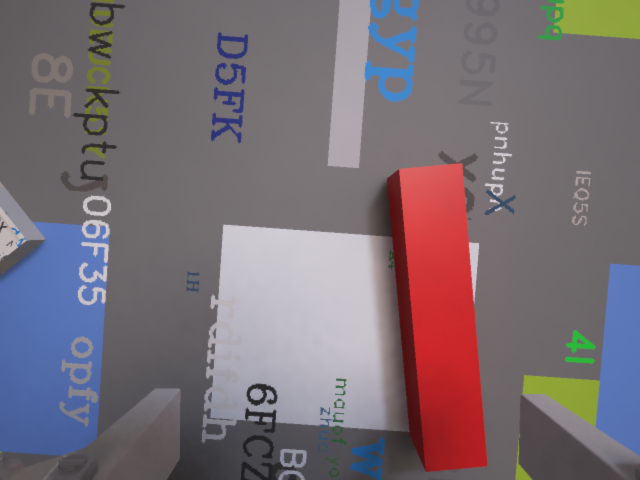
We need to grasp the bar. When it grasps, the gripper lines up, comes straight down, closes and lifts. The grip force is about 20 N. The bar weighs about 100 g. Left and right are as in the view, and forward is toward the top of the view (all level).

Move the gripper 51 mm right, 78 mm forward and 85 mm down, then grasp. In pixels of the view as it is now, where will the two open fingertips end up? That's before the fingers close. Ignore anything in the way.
(342, 184) and (539, 187)

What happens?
It's held firmly, and lifts cleanly.
